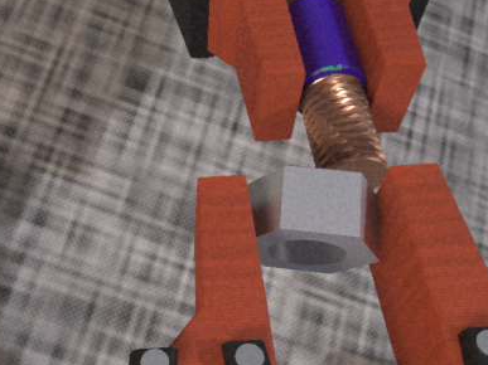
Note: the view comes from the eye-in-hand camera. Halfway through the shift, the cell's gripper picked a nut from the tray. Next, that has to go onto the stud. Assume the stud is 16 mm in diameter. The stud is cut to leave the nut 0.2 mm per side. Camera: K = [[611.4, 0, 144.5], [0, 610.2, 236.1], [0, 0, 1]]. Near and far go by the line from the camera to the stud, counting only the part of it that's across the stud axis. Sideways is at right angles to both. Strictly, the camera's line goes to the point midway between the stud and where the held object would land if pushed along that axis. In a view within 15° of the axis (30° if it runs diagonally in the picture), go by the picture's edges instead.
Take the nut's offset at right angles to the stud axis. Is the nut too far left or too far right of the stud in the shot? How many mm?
Left, 10 mm
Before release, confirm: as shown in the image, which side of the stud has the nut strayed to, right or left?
Left
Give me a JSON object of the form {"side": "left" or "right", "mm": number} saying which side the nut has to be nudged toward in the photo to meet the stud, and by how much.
{"side": "right", "mm": 10}
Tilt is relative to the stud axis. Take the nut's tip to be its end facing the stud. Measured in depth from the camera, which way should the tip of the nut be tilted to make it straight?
Away from the camera
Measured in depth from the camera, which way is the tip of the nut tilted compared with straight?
Toward the camera
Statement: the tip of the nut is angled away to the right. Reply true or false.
true
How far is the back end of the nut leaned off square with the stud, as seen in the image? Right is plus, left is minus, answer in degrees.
-15.0°
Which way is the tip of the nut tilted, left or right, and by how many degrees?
Right, 15.0 degrees
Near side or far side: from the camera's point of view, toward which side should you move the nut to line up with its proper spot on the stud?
Far side
